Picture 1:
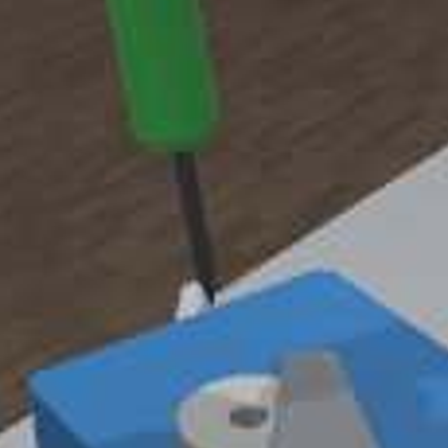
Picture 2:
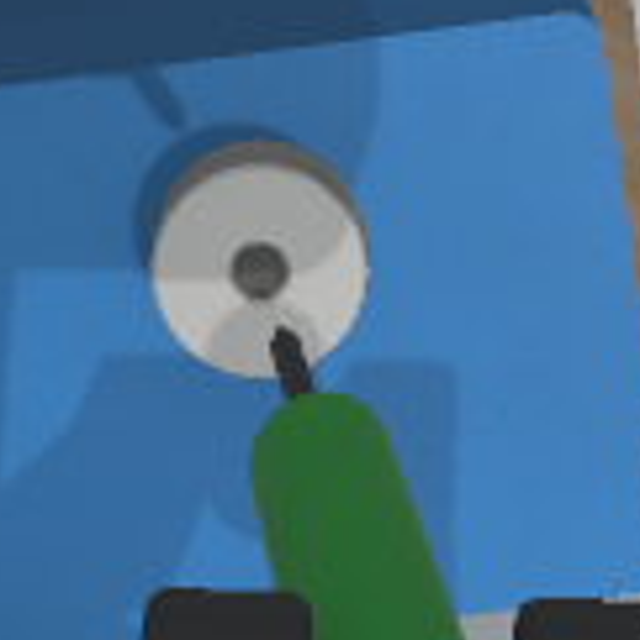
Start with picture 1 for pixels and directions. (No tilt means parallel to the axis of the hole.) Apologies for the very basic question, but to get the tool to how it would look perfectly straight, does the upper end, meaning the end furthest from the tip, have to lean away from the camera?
No
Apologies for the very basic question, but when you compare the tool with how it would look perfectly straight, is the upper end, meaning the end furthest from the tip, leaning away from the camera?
Yes
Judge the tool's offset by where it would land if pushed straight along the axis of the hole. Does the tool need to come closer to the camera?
Yes.
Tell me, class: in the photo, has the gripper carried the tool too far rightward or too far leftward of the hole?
It has carried it too far leftward.
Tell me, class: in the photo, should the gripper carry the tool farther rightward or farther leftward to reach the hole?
It should carry it farther rightward.
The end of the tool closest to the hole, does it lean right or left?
It leans right.
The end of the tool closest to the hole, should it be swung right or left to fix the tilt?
It should be swung left.
